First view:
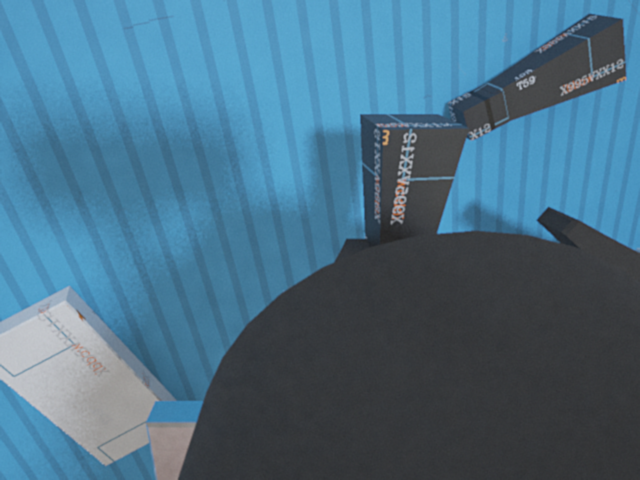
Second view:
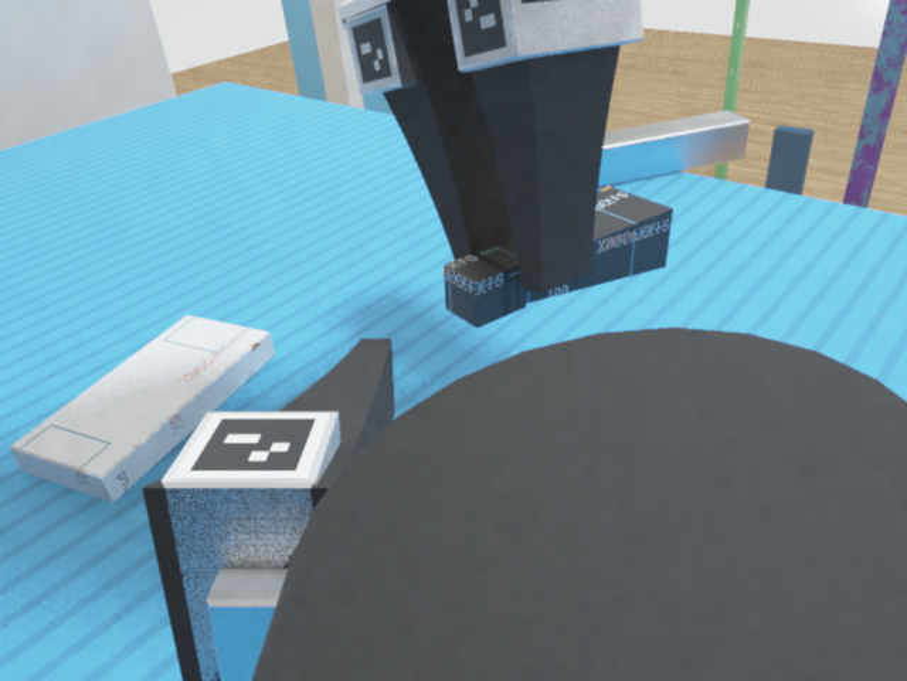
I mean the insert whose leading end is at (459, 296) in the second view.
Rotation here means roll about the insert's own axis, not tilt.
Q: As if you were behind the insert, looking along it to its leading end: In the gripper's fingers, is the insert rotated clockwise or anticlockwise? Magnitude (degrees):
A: 16.0° anticlockwise

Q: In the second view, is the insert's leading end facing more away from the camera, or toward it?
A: toward

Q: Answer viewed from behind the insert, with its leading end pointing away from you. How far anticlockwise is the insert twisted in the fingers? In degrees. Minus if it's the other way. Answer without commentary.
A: 16.0

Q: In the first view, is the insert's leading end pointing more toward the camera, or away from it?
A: away

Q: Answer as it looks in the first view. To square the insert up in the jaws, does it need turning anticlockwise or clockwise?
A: clockwise
